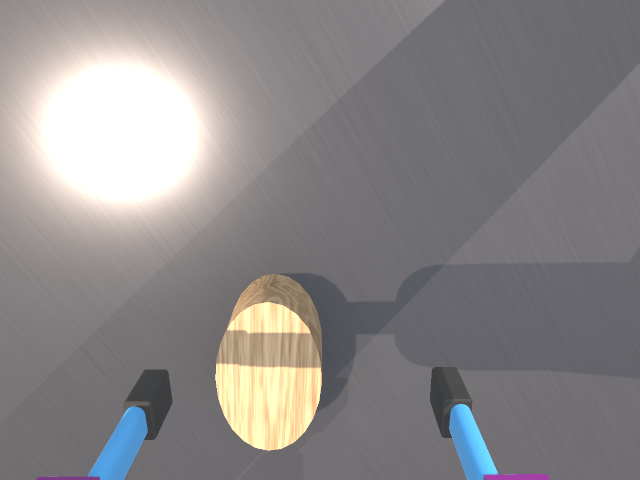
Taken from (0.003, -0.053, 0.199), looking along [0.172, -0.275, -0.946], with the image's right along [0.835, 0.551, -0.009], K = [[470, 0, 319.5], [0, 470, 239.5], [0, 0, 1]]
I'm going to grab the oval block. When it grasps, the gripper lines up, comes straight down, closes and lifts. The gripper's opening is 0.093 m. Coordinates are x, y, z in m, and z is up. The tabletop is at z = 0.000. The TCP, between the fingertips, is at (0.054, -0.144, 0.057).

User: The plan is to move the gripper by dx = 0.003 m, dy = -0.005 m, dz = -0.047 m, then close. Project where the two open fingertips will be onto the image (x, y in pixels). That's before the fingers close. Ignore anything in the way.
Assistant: (203, 332) and (406, 330)

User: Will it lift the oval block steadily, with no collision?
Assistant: Yes

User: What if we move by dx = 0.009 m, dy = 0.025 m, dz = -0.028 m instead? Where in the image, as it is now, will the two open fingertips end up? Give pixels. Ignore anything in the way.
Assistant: (239, 311) and (470, 308)
